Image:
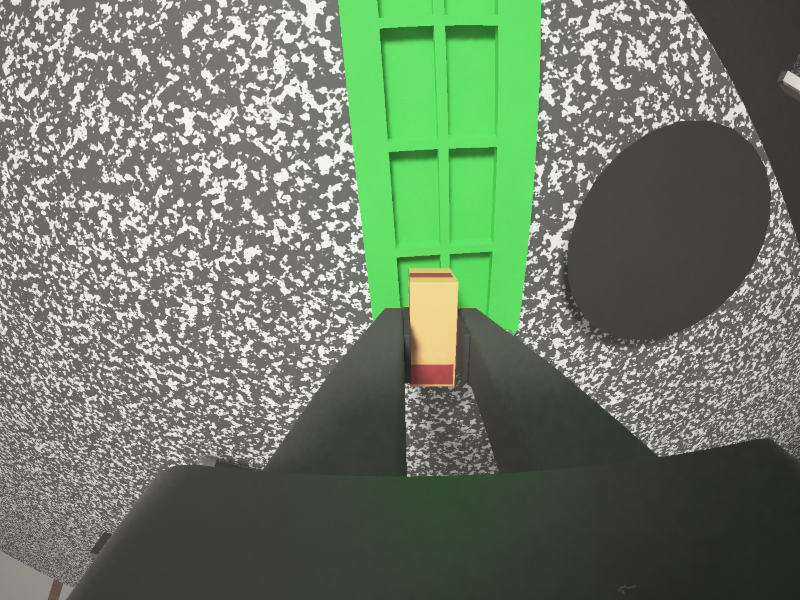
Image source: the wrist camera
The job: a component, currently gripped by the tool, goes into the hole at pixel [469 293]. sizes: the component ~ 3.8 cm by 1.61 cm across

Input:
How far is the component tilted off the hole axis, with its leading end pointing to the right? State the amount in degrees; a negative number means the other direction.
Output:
-3
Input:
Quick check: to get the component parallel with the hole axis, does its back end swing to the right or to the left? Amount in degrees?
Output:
Left, 3°
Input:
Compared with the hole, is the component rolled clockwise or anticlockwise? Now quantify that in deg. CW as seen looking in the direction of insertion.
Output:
Clockwise, 4°
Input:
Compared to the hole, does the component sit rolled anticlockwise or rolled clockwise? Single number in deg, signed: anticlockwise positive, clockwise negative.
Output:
-4
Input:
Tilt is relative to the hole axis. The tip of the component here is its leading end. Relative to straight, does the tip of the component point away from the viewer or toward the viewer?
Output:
away
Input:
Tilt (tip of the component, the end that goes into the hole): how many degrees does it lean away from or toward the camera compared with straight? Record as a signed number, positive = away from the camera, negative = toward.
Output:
22°
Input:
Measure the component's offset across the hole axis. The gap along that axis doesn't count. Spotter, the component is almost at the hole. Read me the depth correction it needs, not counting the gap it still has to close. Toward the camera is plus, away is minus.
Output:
+1 mm
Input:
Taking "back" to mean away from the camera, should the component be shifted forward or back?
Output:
forward
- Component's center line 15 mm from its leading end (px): (431, 326)
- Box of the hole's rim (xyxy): [449, 251, 492, 330]
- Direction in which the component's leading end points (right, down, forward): [0.00, -0.25, 0.97]
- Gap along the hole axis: 7 mm
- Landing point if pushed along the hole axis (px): (427, 303)
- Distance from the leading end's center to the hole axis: 18 mm
